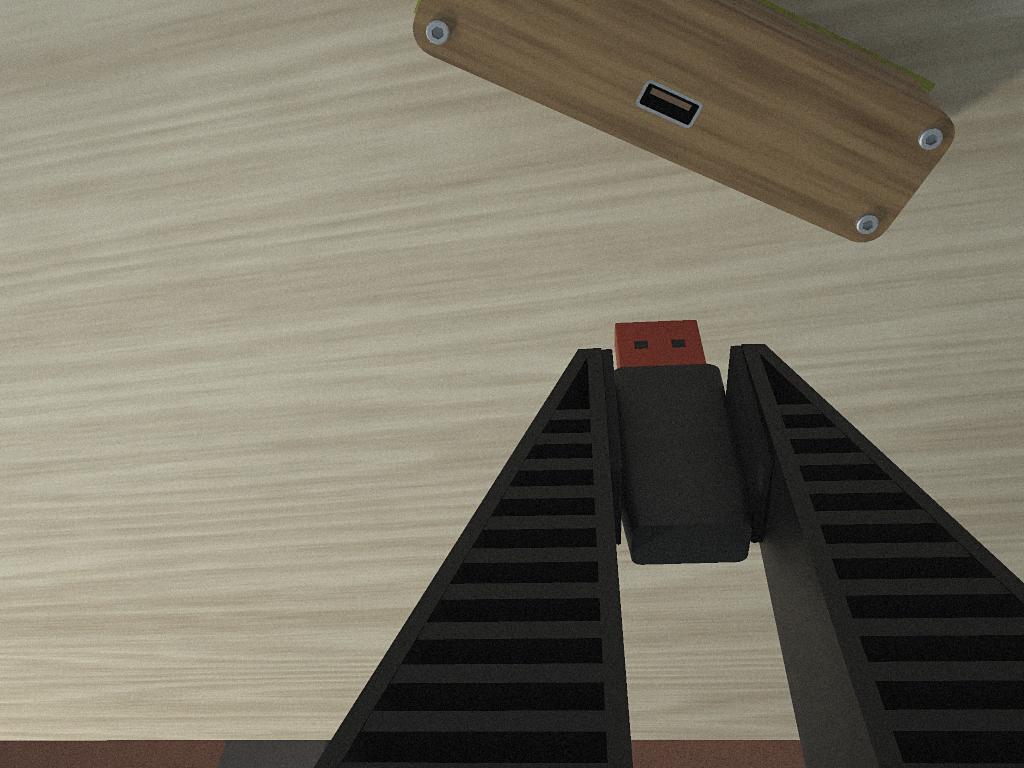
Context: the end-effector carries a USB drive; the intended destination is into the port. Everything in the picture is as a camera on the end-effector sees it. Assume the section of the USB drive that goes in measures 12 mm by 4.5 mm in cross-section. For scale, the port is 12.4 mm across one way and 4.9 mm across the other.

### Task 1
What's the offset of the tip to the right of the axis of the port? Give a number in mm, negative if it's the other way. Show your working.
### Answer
Tip at [655, 332], port at [669, 104]
Gap along the axis ≈ 84.9 mm
Pushed straight in, it lands at [622, 117]
Its miss has a component of 48.2 px to the left
Scale that way ≈ 4.66 px/mm
Offset = 48.2 / 4.66 = 10.3 mm
=> -10.3

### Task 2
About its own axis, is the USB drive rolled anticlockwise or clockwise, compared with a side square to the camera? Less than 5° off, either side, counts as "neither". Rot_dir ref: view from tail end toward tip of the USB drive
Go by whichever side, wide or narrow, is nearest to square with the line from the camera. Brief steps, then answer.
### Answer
Across its tip, its midline runs from [614, 334] to [695, 330]
Square to the camera, that would run from [615, 339] to [695, 325]
So it's rolled about 10° clockwise
=> clockwise

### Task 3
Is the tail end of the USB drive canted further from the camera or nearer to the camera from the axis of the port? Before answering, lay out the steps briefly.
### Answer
If it were straight, the USB drive would be seen about 34° from end-on
It's seen about 38° from end-on
Its tail end leans 38 - 34 = 4° further from the camera, so its tip points nearer to the camera
=> further

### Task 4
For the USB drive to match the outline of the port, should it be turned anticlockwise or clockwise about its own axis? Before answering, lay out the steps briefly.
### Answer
Across its tip, its midline runs from [614, 334] to [695, 330]
Matched to the port, that would run from [619, 319] to [690, 345]
So it's rolled about 27° anticlockwise
=> clockwise

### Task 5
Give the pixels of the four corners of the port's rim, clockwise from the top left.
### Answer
[649, 82], [699, 105], [688, 125], [638, 103]

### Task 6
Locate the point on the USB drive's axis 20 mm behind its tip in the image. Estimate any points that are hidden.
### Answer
[670, 423]

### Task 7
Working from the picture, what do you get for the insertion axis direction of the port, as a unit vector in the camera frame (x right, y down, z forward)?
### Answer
[0.04, -0.60, 0.80]

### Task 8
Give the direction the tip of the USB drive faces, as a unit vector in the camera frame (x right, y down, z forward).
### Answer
[0.01, -0.65, 0.76]

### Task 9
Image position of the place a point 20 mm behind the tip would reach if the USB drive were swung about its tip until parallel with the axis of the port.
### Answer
[667, 417]

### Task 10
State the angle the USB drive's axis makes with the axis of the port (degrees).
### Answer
4
